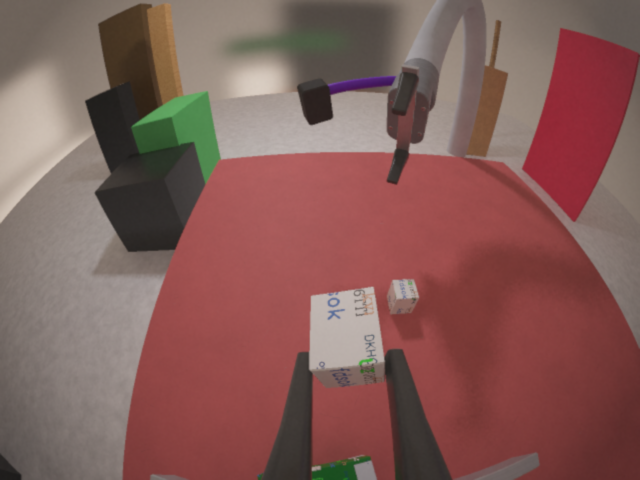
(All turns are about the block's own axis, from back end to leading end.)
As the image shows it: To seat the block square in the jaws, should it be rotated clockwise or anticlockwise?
clockwise
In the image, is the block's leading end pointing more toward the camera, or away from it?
away
